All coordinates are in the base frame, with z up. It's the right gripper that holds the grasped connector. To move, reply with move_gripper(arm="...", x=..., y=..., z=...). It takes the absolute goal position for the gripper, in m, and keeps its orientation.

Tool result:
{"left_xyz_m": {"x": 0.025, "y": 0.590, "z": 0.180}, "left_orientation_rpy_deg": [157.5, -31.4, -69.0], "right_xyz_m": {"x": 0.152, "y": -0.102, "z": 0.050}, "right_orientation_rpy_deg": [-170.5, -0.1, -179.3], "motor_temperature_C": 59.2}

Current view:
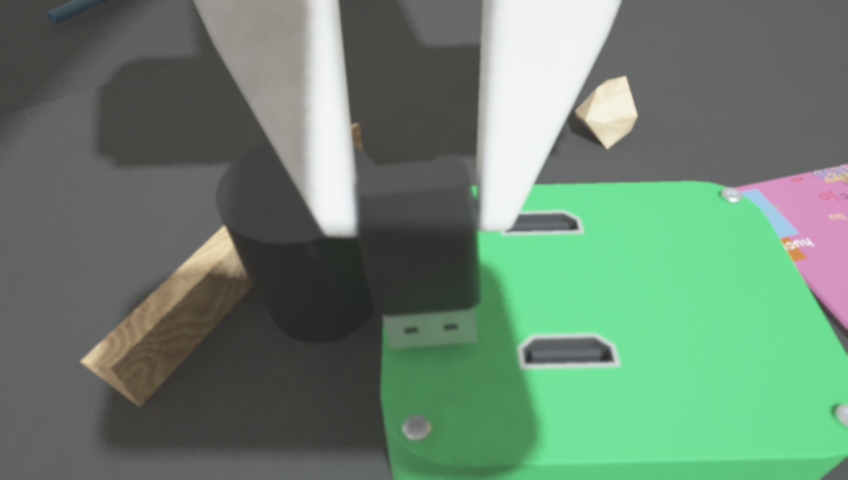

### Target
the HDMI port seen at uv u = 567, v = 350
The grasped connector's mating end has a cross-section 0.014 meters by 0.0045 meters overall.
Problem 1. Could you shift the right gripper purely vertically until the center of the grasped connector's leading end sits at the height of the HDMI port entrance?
move_gripper(arm="right", x=0.152, y=-0.102, z=0.048)
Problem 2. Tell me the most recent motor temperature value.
59.2 C
